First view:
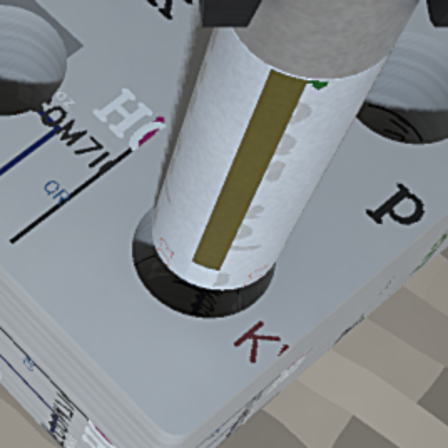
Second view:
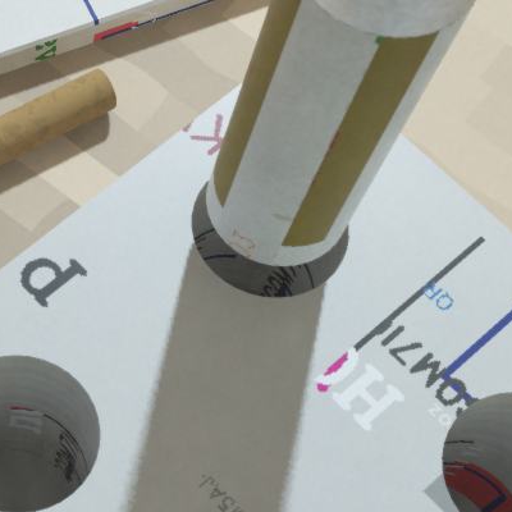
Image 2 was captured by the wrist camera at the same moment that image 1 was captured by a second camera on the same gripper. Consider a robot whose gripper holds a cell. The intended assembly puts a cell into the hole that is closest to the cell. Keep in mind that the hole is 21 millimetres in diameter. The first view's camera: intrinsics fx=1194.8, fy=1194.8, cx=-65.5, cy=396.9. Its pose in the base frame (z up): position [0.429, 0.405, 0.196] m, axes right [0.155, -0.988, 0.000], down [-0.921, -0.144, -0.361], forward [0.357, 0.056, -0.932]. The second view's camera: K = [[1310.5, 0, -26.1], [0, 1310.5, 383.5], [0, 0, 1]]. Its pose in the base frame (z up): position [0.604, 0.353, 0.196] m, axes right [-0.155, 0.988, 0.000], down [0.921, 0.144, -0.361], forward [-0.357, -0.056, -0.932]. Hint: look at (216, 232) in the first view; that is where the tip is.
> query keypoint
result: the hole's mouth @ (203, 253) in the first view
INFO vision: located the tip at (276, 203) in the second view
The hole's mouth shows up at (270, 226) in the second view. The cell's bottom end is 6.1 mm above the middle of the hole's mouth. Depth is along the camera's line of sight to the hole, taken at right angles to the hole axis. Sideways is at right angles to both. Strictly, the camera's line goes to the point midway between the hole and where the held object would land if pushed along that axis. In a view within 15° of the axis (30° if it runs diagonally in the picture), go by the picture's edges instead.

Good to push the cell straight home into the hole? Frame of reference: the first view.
Yes. It's lined up and straight, so guide it straight in.
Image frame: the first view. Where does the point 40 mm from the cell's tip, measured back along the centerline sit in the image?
(293, 54)
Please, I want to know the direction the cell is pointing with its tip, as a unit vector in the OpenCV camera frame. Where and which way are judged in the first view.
[0.01, 0.36, 0.93]
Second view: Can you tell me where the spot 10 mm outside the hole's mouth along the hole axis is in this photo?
(286, 188)
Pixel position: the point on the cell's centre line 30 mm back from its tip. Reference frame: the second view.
(338, 67)
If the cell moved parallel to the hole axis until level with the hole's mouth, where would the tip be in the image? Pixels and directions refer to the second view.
(266, 226)
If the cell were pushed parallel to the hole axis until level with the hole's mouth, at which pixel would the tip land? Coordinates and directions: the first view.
(206, 253)
